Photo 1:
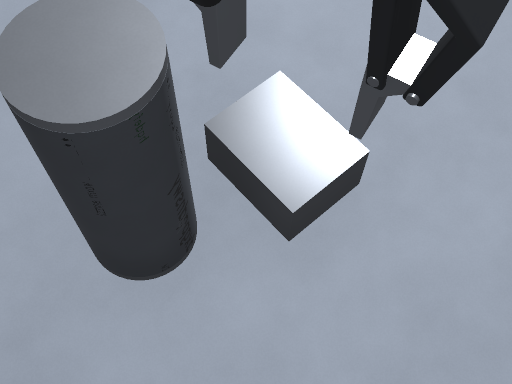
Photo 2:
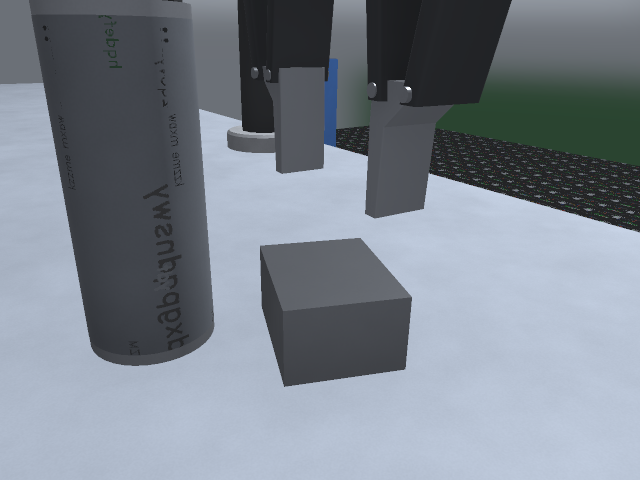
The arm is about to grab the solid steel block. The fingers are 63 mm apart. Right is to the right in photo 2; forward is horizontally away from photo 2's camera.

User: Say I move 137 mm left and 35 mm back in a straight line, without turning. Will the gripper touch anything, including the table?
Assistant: Yes
